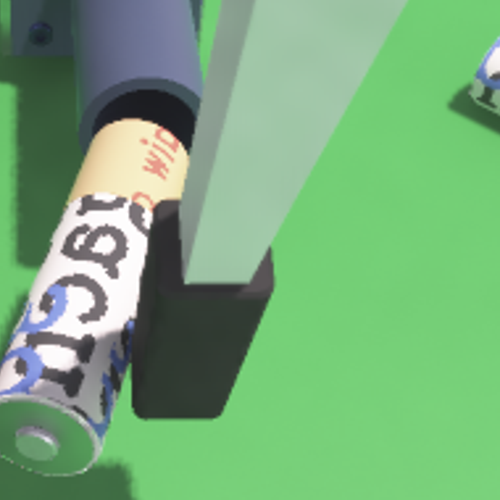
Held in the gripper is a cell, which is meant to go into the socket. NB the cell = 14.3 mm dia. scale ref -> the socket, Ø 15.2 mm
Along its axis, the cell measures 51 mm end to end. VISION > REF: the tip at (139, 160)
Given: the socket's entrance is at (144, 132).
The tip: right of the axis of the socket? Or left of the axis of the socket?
Left
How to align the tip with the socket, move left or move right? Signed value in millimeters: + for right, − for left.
1
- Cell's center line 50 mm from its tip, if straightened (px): (170, 454)
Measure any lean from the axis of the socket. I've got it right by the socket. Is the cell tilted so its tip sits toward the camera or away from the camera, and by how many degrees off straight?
Tip away from the camera, 3°
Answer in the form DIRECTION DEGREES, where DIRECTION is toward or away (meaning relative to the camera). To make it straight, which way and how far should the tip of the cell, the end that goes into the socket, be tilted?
toward 3
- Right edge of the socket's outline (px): (197, 126)
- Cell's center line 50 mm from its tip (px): (37, 439)
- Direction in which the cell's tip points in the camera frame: [0.26, -0.74, 0.62]
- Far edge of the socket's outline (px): (148, 173)
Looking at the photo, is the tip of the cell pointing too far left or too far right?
It's pointing too far right.
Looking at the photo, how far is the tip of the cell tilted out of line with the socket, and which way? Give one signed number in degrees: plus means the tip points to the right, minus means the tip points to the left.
17°
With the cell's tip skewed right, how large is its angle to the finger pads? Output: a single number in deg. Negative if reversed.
17
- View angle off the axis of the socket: 39 degrees
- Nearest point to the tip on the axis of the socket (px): (148, 168)
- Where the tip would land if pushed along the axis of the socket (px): (136, 124)
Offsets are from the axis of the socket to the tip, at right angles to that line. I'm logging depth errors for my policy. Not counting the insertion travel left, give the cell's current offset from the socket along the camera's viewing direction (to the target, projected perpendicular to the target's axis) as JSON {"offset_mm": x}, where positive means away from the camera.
{"offset_mm": -2}
